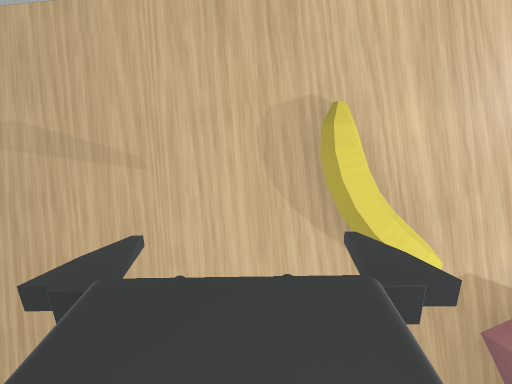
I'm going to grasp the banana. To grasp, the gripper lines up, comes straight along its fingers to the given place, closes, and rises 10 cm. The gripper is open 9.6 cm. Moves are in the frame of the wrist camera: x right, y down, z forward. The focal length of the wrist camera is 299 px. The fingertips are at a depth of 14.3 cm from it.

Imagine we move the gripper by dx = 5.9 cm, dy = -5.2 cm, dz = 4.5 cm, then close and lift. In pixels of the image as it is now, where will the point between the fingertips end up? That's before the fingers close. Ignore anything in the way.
(340, 144)

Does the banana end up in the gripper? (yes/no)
yes
